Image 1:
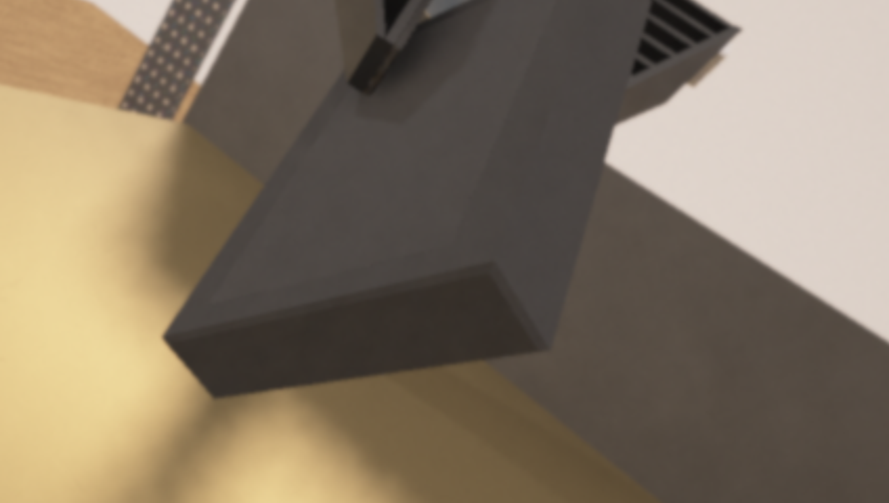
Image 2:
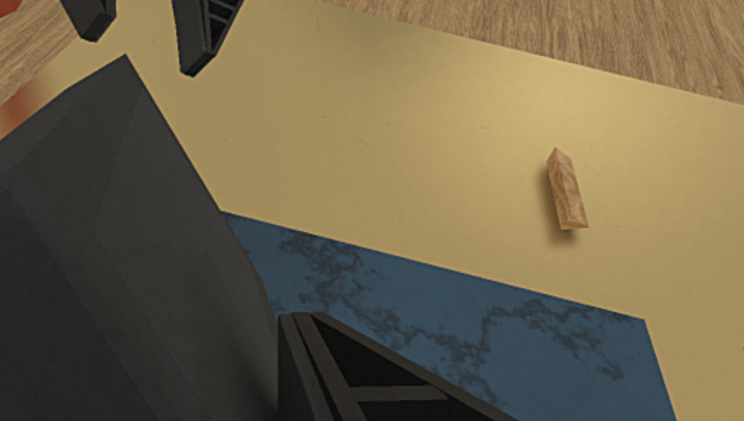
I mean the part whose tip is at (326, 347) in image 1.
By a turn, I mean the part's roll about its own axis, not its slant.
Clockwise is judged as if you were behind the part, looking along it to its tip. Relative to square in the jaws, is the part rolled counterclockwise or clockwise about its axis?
counterclockwise
